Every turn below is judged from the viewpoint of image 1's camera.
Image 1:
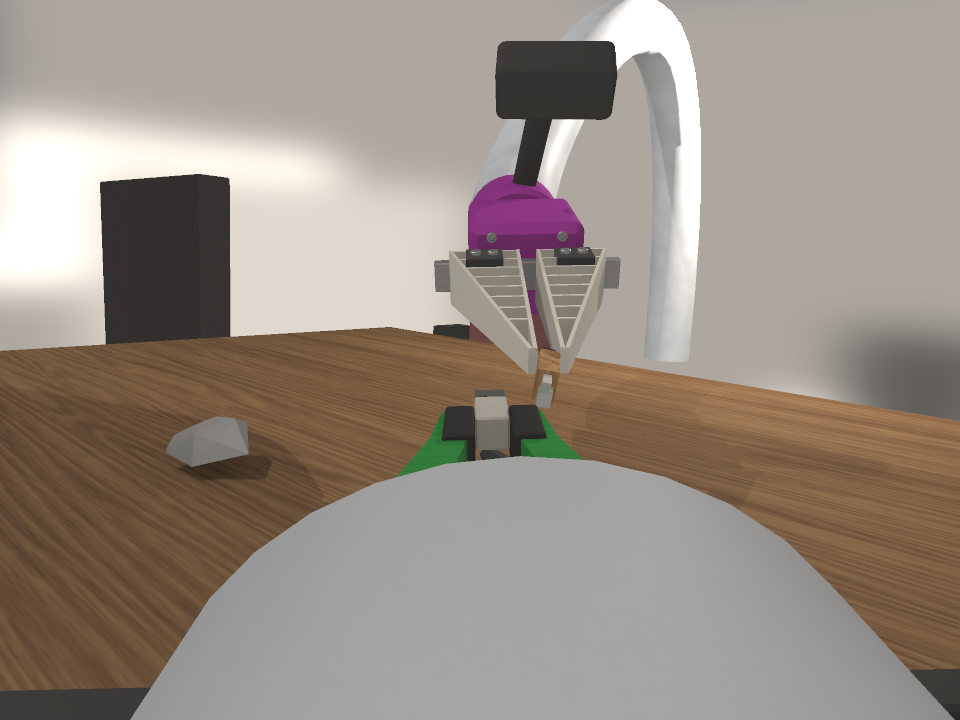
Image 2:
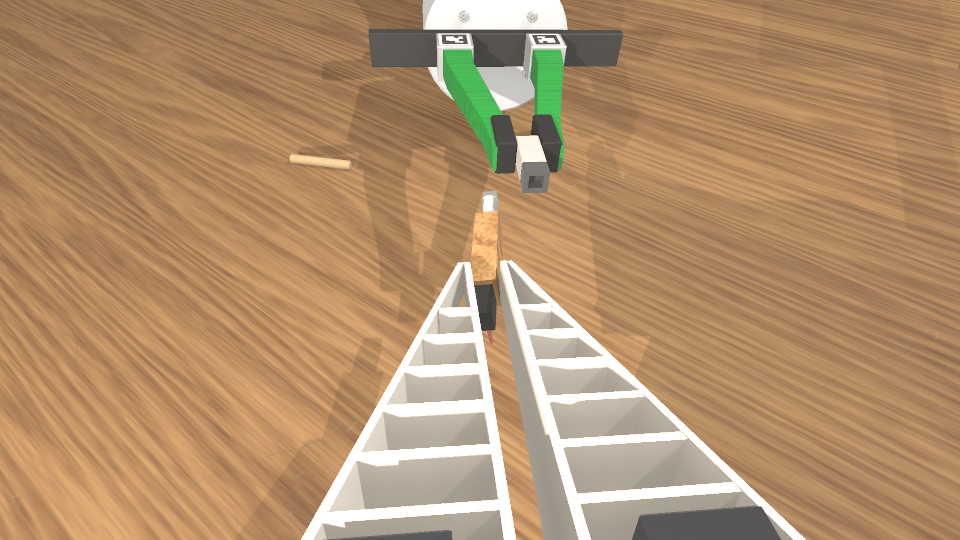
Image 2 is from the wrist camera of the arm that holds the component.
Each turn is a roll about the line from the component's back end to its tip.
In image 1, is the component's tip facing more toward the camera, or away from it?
Toward
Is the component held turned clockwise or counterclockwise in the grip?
Clockwise
